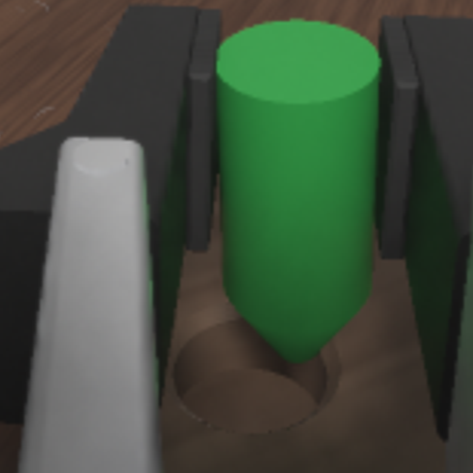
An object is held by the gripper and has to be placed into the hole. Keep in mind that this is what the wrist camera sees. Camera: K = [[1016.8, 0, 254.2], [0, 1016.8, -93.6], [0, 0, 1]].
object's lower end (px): (297, 346)
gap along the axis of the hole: 2 mm
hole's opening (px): (250, 361)
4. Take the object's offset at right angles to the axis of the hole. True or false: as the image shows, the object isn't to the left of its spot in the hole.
True
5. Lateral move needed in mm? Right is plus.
-6 mm
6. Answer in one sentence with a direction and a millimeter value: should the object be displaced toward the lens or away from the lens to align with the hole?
It should be displaced 1 mm toward the lens.
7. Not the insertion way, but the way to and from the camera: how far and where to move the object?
1 mm closer to the camera
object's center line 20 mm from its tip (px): (297, 212)
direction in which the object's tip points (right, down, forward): [0.02, 0.93, 0.36]
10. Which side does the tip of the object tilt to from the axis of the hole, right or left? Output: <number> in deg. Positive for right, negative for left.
3
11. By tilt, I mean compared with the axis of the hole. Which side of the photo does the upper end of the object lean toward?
The left.
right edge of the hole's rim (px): (328, 366)
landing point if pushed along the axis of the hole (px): (296, 358)
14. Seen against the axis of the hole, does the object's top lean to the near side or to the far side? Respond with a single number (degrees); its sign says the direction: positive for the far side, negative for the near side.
-4
